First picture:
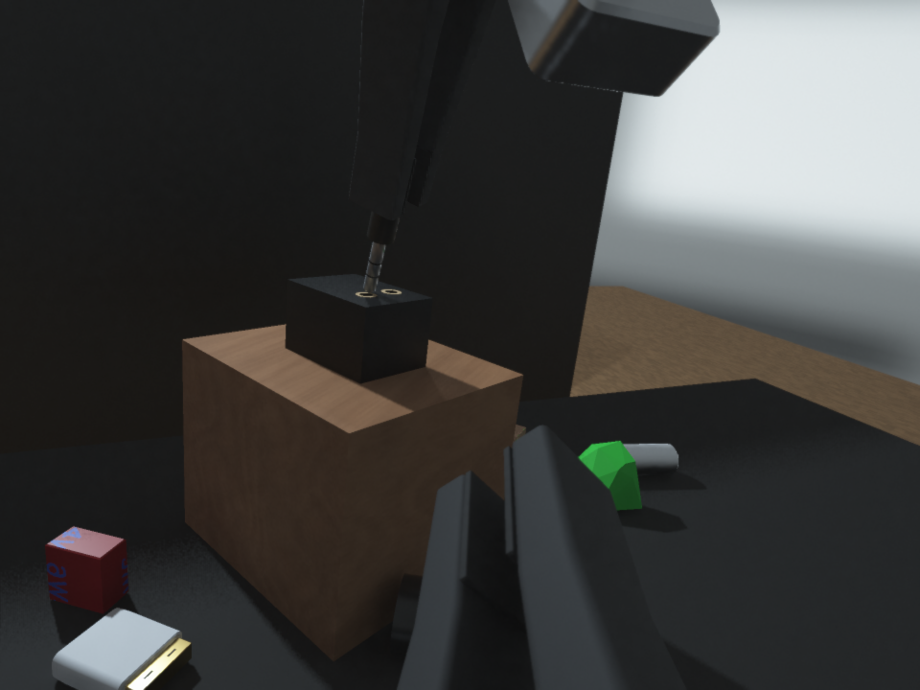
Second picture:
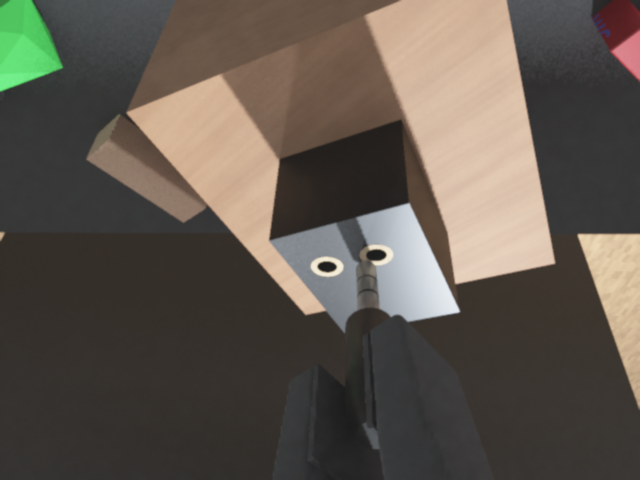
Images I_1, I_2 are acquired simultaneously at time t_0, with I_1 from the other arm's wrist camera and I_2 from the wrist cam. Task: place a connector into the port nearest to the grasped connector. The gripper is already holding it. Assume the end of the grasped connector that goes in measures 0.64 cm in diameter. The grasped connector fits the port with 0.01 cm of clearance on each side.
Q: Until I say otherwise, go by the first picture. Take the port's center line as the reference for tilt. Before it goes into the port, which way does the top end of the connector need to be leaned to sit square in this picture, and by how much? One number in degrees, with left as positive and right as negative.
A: 7°
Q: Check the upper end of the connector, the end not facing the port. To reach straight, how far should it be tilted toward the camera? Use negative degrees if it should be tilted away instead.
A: -21°
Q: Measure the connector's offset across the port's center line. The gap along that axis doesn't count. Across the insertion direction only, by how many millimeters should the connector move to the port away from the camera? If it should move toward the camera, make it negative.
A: -5.6 mm
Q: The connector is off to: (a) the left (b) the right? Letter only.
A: b
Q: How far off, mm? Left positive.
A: -1.3 mm
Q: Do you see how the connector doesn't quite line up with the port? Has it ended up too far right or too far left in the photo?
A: It's ended up too far right.
